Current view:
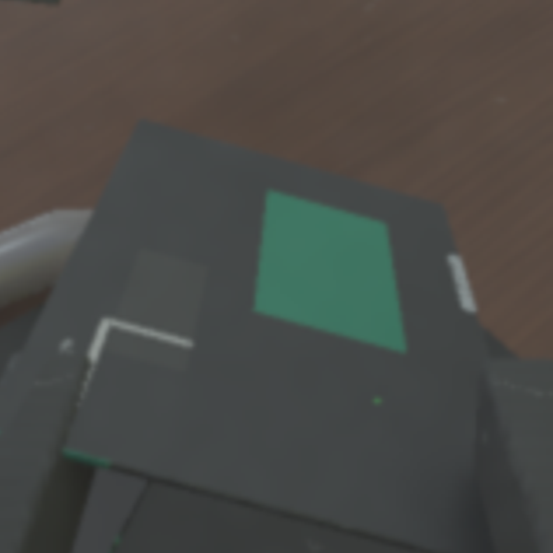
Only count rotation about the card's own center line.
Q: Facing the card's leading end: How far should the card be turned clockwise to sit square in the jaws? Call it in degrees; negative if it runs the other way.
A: 16

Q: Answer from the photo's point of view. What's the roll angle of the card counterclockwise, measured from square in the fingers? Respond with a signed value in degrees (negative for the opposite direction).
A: -16
